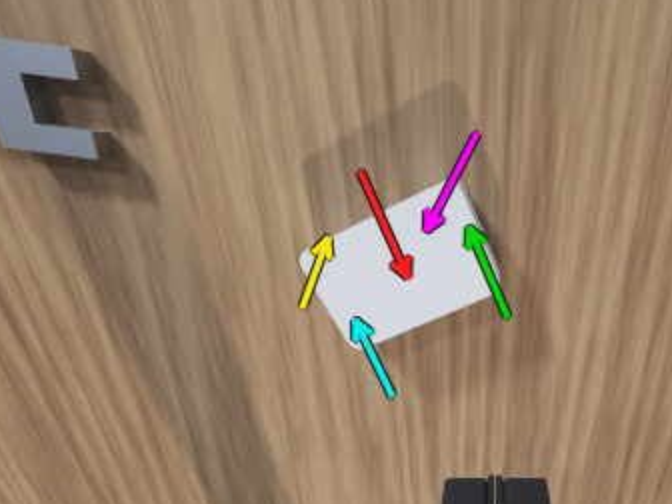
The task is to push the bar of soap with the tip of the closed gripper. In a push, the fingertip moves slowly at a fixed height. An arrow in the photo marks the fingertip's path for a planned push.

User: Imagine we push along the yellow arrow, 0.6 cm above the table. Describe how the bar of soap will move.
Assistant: It slides, and turns clockwise by about 30° (seen from above).
